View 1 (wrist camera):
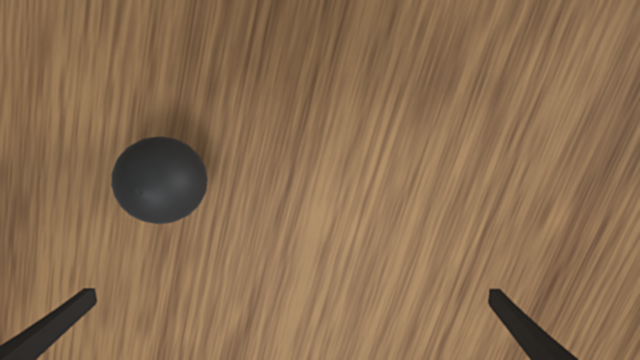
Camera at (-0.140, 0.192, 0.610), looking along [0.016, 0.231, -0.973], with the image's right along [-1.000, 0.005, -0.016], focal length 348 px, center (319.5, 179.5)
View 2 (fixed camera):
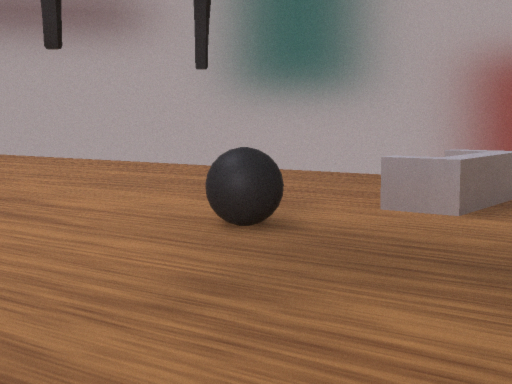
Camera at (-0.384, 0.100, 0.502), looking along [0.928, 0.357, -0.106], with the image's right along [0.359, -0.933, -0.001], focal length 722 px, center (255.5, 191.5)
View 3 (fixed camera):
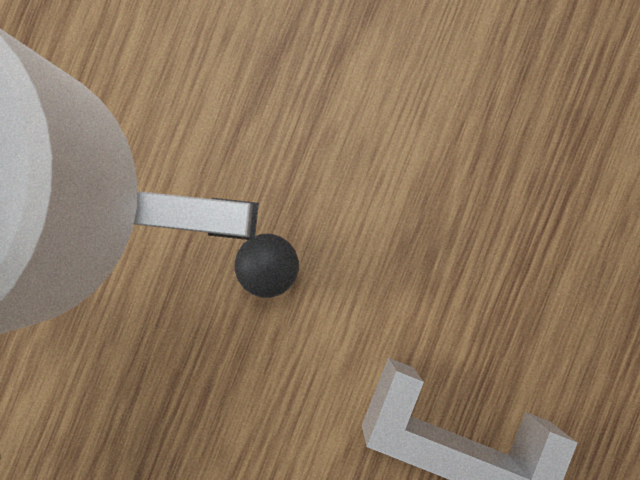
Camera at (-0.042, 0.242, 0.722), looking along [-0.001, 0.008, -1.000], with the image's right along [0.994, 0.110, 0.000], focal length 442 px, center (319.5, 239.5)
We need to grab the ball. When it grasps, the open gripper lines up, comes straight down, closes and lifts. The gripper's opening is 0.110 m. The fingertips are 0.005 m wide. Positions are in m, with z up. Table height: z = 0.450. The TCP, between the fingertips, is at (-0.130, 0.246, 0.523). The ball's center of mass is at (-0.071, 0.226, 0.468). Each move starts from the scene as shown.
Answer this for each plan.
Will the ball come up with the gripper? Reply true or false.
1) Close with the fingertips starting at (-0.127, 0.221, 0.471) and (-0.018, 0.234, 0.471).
true
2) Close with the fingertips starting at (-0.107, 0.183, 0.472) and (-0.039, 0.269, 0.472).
true
